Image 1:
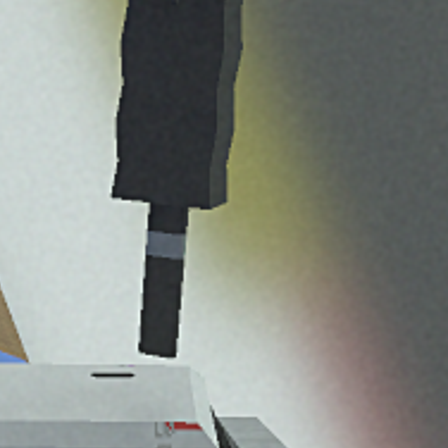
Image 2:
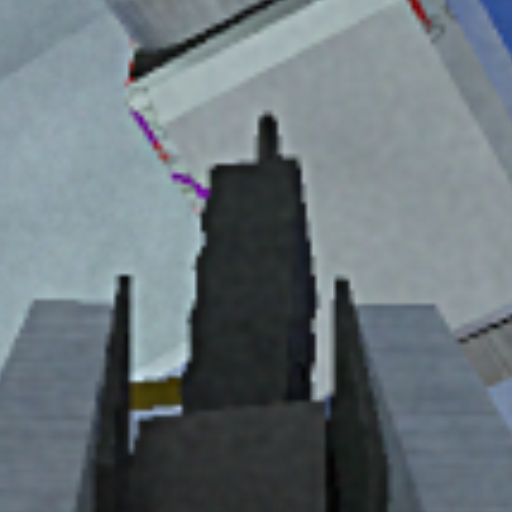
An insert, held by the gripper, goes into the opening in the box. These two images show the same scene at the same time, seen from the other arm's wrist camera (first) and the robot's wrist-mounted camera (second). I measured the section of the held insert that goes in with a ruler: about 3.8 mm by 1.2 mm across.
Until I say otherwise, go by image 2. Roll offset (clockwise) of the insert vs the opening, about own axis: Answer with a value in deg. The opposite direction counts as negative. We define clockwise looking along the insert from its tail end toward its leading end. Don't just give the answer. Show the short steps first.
Across its leading end, its midline runs from [261, 141] to [279, 139]
Matched to the opening, that would run from [262, 144] to [278, 136]
So it's rolled about 22° clockwise
=> 22
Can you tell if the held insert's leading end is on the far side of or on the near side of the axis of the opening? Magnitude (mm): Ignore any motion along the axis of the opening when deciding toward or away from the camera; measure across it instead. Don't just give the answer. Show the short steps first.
Image 2: leading end at [270, 140], opening at [267, 191]
Image 1: leading end at [157, 354], opening at [112, 374]
Let g be the gap along the axis, d the offset away from image 2's camera, and s the offset to the right in image 2
s ≈ 0.1 mm
In image 2 it looks -3.2 mm out along the axis: 0.44 g + 0.9 d = -3.2
In image 1 it looks 2.0 mm out along the axis: 0.96 g + 0.14 d - 0.25 s = 2.0
Solving: g = 2.8 mm, d = -4.9 mm
=> 4.9 mm to the near side
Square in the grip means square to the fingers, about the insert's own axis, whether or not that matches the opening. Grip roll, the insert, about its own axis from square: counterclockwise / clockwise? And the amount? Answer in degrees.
9 deg counterclockwise
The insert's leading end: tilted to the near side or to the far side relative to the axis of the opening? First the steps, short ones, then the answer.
If it were straight, the insert would be seen about 25° from end-on
It's seen about 22° from end-on
Its tail end leans 25 - 22 = 3° to the near side, so its leading end points to the far side
=> Far side
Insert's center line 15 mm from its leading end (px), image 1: [169, 196]
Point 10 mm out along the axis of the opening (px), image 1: [113, 274]
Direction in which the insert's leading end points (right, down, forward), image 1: [-0.05, 0.93, 0.36]
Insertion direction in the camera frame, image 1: [0.00, 0.93, 0.36]
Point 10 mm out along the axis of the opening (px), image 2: [267, 262]
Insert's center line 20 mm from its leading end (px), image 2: [260, 274]
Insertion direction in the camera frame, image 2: [0.02, -0.50, 0.87]
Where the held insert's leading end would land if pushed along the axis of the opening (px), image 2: [270, 122]
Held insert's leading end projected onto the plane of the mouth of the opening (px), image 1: [156, 383]
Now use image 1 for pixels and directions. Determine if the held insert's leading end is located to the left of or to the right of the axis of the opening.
Right
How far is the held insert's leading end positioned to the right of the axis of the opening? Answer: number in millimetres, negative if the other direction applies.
4.3
